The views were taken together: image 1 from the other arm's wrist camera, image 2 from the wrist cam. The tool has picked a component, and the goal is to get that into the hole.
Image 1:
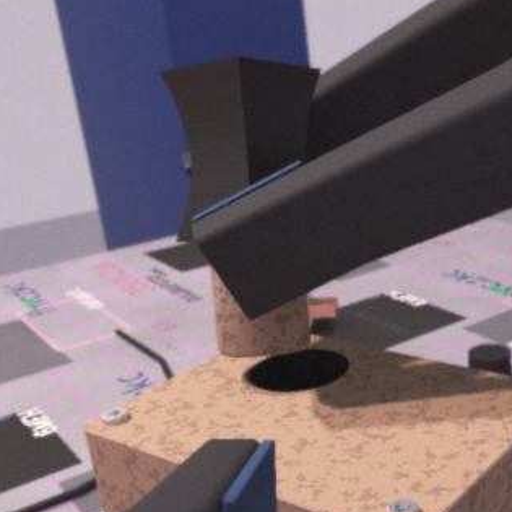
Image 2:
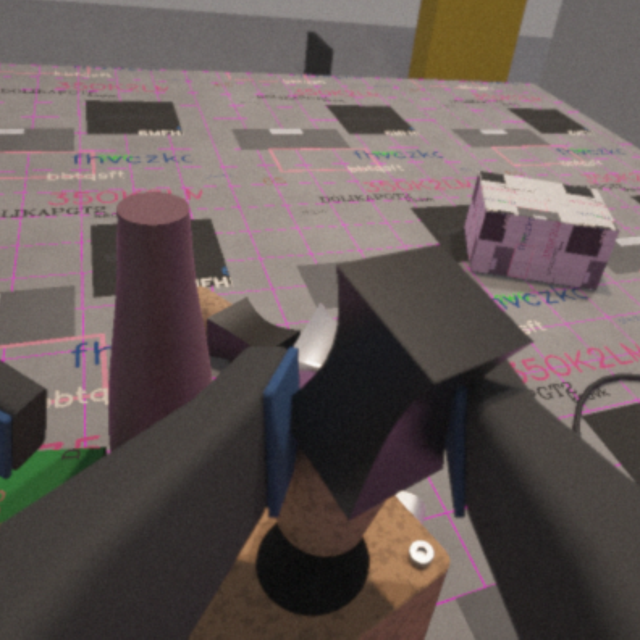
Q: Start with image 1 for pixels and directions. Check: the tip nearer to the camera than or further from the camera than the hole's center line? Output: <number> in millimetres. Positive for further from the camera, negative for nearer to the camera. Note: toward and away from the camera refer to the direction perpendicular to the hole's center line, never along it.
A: -0.4

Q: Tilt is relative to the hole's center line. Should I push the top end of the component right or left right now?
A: Left

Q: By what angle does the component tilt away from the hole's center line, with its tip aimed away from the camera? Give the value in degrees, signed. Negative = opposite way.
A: -13

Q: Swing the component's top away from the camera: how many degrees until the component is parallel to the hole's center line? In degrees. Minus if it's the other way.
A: -13
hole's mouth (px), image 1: (299, 369)
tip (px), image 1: (265, 349)
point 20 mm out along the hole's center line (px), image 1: (288, 285)
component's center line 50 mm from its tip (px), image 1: (246, 116)
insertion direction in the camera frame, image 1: [0.06, 0.93, 0.37]
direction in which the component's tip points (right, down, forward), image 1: [0.05, 0.99, 0.14]
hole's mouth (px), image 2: (313, 559)
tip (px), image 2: (320, 510)
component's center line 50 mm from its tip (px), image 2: (413, 345)
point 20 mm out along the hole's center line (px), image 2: (323, 494)
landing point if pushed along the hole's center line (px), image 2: (317, 528)
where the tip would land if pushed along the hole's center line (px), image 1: (268, 374)
